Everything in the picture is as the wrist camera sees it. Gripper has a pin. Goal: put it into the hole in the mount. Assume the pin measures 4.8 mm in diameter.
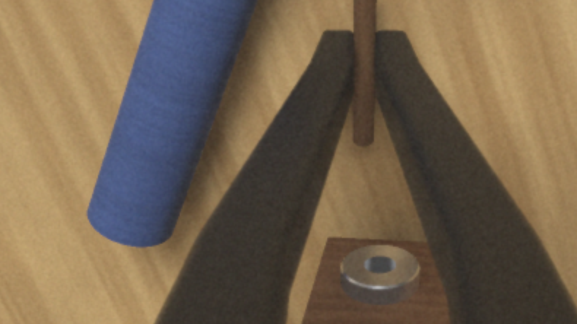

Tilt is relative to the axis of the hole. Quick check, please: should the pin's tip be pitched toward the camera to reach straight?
Yes
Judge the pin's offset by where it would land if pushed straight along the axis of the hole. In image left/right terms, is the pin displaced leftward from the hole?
Yes
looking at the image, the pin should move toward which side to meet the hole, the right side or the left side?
the right side
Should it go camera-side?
Yes.
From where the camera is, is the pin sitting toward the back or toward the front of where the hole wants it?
back
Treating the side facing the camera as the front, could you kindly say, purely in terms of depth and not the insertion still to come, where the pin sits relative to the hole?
Behind it
